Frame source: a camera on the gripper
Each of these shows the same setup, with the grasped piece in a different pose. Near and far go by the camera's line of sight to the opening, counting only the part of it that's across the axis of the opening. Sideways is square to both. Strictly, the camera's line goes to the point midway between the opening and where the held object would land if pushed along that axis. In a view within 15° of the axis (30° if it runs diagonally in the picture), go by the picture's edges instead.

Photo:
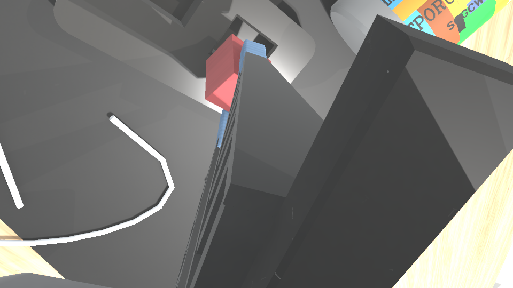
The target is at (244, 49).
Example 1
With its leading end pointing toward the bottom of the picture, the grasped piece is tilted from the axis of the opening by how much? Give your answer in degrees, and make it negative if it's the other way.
-15

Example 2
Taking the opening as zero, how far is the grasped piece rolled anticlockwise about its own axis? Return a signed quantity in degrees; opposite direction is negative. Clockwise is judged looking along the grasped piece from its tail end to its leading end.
+1

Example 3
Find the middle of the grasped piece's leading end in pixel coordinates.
(239, 60)

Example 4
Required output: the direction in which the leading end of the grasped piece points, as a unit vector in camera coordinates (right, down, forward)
[-0.07, -0.80, 0.59]

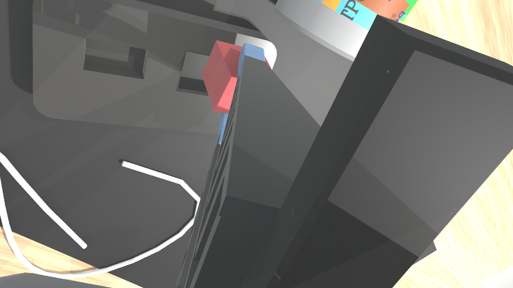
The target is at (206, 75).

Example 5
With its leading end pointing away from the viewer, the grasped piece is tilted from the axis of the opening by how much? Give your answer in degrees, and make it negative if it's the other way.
-12

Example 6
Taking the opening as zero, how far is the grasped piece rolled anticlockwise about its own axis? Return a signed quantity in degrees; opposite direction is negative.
-3

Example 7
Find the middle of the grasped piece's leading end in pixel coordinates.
(231, 62)

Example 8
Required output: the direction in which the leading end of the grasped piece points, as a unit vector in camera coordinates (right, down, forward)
[-0.30, -0.75, 0.59]

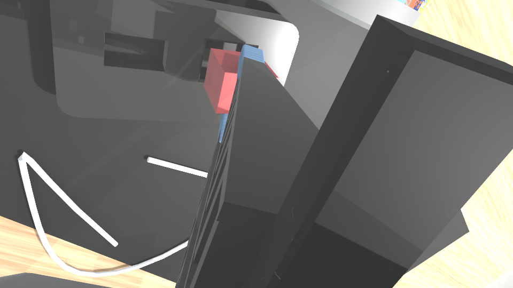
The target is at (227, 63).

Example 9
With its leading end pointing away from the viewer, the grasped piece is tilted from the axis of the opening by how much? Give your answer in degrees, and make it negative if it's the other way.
0

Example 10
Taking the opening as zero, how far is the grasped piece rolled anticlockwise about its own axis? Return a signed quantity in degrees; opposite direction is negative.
0

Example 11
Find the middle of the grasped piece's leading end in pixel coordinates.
(231, 70)

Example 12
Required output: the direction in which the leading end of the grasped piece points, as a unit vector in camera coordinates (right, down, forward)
[-0.32, -0.58, 0.75]

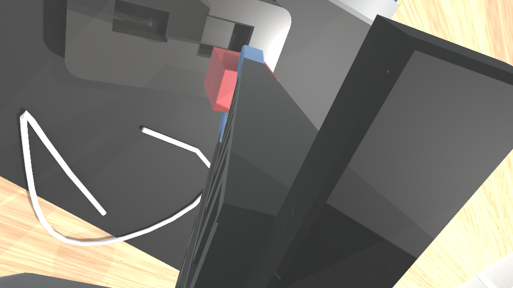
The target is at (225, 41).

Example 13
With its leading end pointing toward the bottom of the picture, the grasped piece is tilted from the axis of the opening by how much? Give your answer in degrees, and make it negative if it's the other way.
+2

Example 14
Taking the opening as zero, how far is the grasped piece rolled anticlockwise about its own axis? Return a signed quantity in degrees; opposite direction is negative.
+1

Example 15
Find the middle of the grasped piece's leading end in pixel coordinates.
(232, 70)

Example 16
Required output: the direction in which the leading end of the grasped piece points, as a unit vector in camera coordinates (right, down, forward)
[-0.27, -0.57, 0.77]

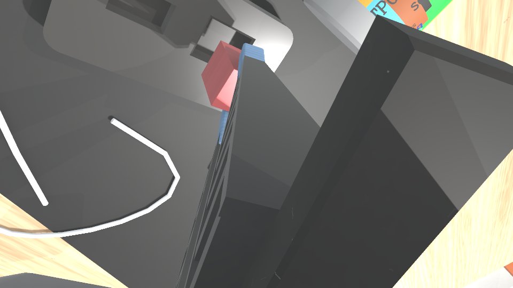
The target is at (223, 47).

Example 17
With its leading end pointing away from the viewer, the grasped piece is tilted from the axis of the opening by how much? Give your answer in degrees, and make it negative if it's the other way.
-2

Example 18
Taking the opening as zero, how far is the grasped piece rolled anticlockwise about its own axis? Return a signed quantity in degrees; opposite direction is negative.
+1

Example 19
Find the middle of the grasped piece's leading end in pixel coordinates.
(232, 67)

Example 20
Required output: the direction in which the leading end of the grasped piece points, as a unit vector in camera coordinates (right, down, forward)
[-0.28, -0.66, 0.70]

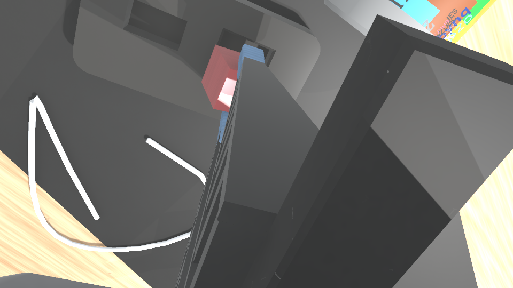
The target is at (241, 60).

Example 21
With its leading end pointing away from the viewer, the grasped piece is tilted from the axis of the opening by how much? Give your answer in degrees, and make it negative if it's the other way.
-5

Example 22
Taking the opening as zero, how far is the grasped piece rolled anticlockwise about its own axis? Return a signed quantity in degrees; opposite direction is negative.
0

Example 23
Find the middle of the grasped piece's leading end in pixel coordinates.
(231, 70)

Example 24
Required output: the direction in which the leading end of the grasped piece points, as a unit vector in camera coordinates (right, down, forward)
[-0.32, -0.59, 0.75]

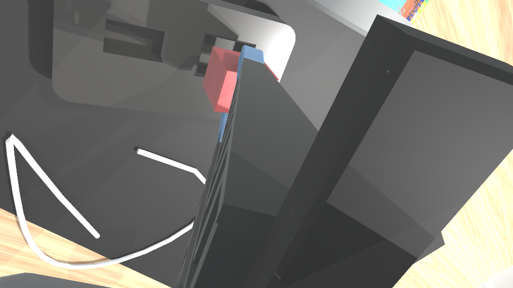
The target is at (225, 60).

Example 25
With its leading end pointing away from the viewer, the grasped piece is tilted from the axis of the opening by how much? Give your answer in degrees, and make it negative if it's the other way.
0

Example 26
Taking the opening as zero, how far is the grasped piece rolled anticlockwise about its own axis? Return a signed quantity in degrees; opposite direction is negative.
0

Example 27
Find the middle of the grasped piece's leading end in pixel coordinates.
(231, 70)

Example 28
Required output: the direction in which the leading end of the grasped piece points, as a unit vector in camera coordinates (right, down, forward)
[-0.32, -0.59, 0.75]
